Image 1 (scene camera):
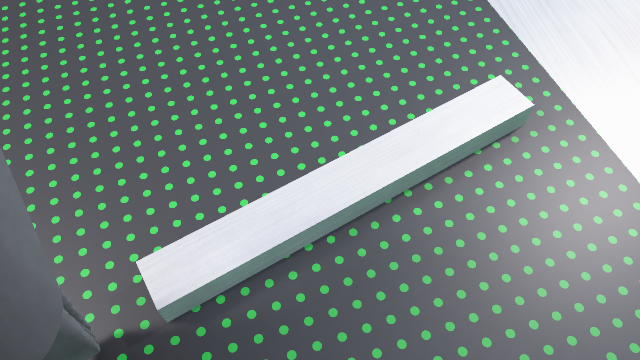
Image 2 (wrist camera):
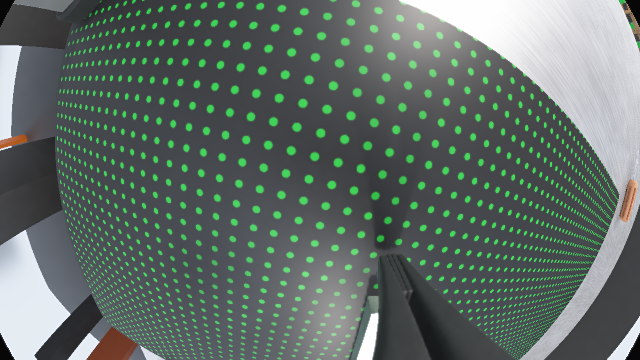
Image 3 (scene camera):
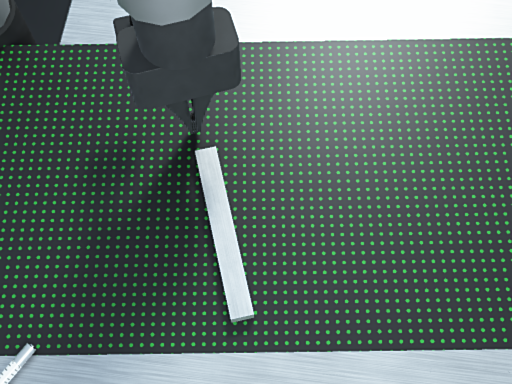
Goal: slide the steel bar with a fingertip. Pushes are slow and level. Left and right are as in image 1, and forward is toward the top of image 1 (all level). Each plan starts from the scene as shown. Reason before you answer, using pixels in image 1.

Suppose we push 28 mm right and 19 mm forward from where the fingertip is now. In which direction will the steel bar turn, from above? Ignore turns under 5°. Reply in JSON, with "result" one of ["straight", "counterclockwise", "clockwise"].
Center of mass: (352, 185)
Path: (81, 347) to (169, 295)
The line of the push goes through the center of mass.
That leaves almost no lever to turn it.
Answer: {"result": "straight"}

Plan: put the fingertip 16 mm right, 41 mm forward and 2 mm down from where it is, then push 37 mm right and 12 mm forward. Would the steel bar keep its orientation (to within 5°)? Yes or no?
Center of mass: (352, 185)
Path: (149, 244) to (243, 218)
The line of the push goes through the center of mass.
That leaves almost no lever to turn it.
Answer: Yes

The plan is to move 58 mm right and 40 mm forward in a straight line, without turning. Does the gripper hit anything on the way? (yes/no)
Path of the gripper's tip: (81, 347) to (251, 244)
Height above the table: 7 mm to 7 mm
After 24 mm, a finger hits the steel bar at (157, 306).
Answer: yes
